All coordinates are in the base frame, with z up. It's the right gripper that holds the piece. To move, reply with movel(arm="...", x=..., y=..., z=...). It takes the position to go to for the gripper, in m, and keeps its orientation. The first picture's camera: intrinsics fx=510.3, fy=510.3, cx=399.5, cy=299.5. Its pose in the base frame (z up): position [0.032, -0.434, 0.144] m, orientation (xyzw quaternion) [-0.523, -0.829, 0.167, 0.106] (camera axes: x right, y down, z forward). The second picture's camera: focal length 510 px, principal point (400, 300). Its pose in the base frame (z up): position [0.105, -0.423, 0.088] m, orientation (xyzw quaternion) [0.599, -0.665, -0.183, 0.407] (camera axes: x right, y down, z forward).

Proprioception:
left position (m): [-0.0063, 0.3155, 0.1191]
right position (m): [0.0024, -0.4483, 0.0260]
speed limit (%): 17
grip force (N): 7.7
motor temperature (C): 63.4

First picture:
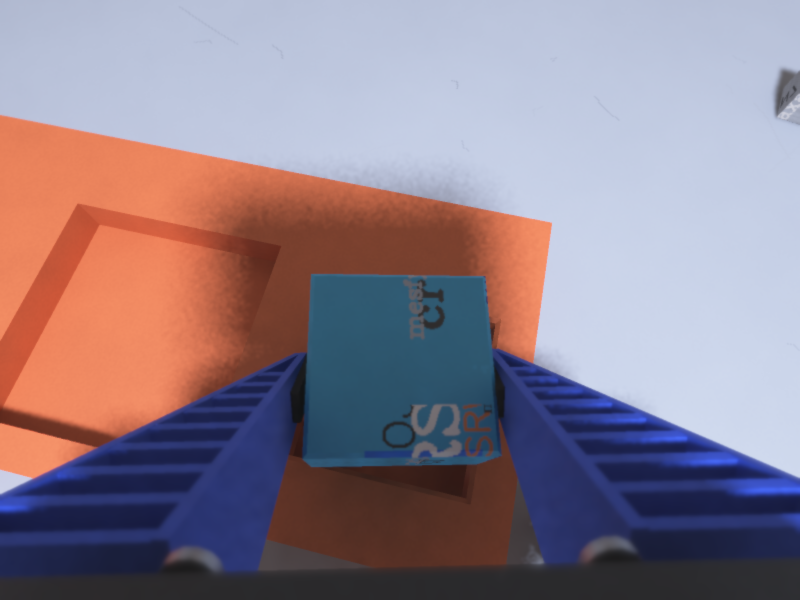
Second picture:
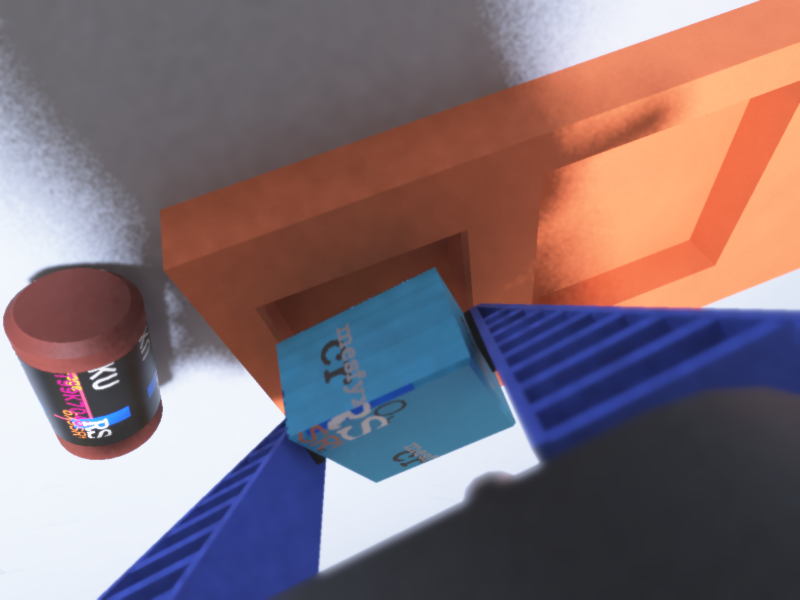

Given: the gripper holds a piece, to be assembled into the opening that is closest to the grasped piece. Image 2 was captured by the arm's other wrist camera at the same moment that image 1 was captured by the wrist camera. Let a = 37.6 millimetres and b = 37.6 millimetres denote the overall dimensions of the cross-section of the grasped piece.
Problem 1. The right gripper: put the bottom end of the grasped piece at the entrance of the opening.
movel(arm="right", x=0.0012, y=-0.4486, z=0.0210)
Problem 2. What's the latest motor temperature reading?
63.4 C
